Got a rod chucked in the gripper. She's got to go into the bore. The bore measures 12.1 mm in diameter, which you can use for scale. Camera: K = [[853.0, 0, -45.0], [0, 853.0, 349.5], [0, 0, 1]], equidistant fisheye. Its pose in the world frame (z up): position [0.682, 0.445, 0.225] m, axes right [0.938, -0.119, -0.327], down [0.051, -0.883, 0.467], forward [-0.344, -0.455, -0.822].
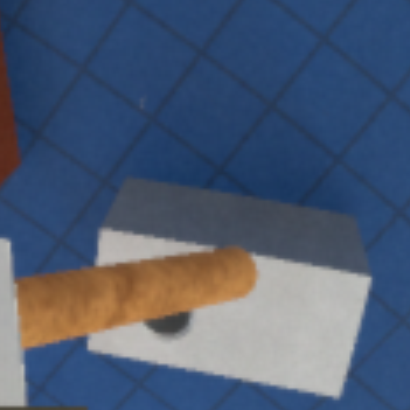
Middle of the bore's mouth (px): (165, 314)
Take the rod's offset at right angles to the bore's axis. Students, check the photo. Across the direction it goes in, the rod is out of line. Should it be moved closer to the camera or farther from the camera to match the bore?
Farther
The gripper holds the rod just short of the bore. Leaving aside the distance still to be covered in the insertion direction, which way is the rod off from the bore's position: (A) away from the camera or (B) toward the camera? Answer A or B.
B
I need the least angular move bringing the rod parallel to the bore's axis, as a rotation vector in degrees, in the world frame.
[14, 29, 0]
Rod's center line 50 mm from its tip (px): (61, 305)
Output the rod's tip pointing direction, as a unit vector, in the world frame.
[0.48, -0.23, -0.84]
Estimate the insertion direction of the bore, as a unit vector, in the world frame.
[0.00, 0.00, -1.00]
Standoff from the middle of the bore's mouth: 26.5 mm
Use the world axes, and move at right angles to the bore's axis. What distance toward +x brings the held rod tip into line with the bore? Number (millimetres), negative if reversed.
-17.0
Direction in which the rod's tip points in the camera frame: [0.76, -0.16, 0.63]
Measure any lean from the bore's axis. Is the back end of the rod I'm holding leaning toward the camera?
Yes.
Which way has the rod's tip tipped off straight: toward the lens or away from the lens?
Away from the lens, by 10°.
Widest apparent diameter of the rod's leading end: 52 px
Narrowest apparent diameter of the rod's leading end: 43 px
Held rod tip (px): (234, 272)
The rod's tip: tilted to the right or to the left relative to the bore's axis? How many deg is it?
Right, 31°
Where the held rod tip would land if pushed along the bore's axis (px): (238, 226)
